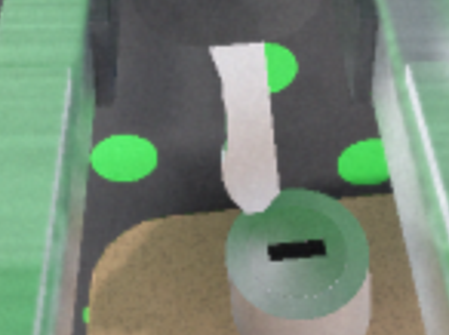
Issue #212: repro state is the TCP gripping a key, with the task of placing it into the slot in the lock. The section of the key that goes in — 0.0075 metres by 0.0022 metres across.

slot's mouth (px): [296, 250]
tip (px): [253, 206]
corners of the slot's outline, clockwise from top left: [266, 244], [323, 238], [327, 256], [269, 262]
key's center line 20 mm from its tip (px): [239, 86]
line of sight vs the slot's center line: 35 degrees
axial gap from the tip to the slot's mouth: 4.2 mm
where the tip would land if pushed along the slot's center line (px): [255, 226]
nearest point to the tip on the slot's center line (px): [295, 229]
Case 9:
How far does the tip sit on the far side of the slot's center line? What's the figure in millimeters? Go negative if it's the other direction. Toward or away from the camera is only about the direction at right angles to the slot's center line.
3.9
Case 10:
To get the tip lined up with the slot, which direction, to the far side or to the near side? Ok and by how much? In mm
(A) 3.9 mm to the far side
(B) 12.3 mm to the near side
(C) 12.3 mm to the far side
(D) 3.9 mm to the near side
D
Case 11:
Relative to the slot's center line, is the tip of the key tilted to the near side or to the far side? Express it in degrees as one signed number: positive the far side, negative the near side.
-8
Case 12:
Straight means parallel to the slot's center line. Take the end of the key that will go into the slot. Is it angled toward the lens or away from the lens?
Toward the lens
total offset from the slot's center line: 6.6 mm
